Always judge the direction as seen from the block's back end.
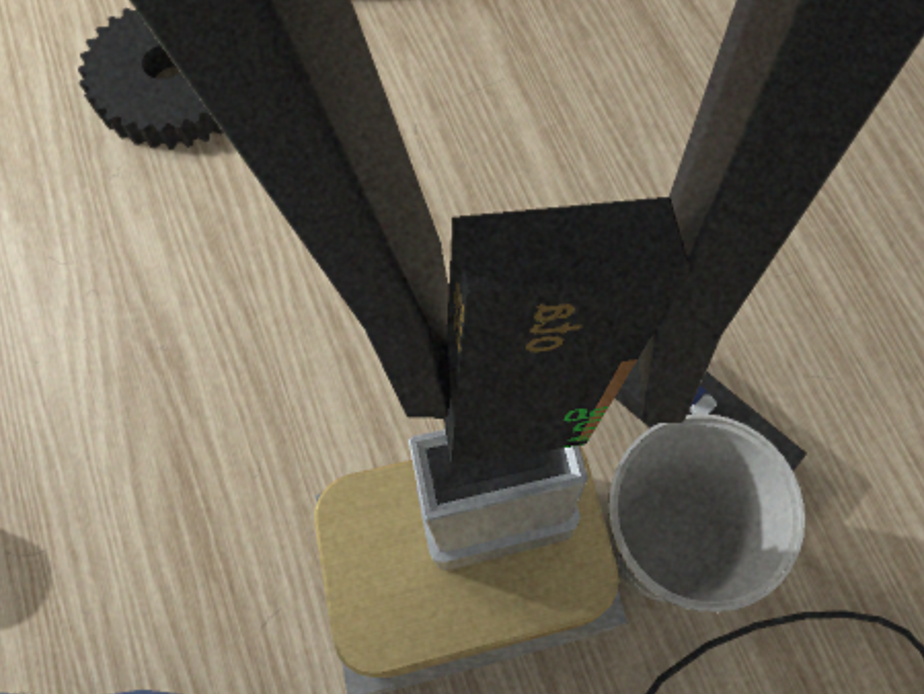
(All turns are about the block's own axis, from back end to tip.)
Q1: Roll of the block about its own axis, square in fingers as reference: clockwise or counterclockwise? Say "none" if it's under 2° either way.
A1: Counterclockwise
